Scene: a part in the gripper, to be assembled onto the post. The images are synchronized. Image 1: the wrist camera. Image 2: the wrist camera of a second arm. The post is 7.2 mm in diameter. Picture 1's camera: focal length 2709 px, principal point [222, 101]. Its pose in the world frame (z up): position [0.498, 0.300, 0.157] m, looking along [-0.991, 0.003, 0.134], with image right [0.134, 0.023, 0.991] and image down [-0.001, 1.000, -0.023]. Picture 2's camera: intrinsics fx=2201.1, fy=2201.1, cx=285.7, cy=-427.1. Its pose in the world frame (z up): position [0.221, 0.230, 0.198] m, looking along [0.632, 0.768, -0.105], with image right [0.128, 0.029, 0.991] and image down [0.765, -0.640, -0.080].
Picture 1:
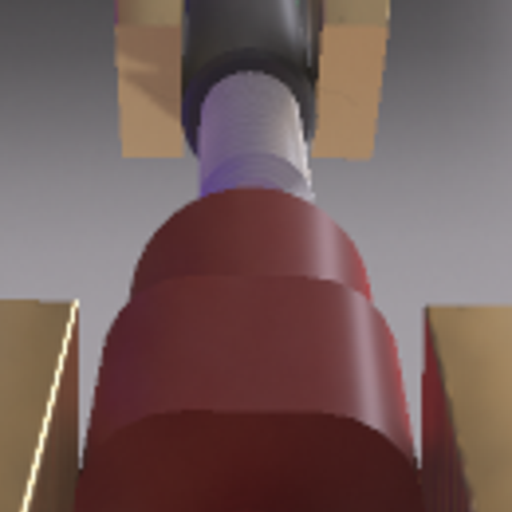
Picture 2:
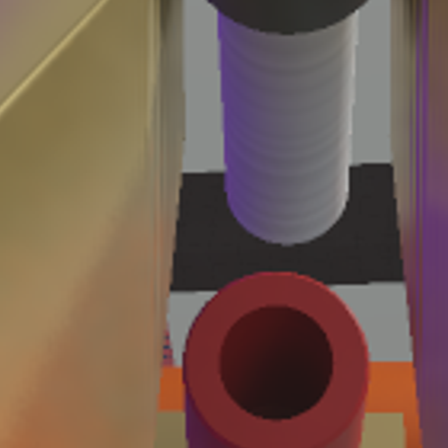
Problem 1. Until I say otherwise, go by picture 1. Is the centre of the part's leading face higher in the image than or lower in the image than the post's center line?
higher

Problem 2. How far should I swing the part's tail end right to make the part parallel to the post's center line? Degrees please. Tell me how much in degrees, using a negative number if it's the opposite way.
+1

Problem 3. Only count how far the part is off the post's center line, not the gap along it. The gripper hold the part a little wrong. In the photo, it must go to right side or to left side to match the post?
Right side

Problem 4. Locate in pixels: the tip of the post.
[256, 212]

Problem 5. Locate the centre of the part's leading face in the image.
[250, 303]

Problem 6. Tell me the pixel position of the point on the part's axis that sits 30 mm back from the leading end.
[248, 495]

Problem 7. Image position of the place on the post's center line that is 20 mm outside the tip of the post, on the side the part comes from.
[262, 298]

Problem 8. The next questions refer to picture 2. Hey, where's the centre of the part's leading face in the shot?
[276, 361]

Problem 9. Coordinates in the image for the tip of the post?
[287, 194]

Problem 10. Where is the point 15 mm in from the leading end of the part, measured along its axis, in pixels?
[273, 433]

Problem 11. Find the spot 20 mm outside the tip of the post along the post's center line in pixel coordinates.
[287, 318]

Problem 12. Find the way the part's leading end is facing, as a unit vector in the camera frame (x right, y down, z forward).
[0.02, -0.63, -0.78]

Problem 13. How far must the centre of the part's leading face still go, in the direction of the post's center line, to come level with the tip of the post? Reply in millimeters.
25 mm

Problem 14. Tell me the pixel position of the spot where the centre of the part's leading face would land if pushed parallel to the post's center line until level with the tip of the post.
[274, 213]

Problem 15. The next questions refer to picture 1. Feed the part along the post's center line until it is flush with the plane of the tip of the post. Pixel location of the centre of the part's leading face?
[244, 194]

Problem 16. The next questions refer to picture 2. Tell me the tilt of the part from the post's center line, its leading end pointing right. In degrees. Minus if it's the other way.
+1
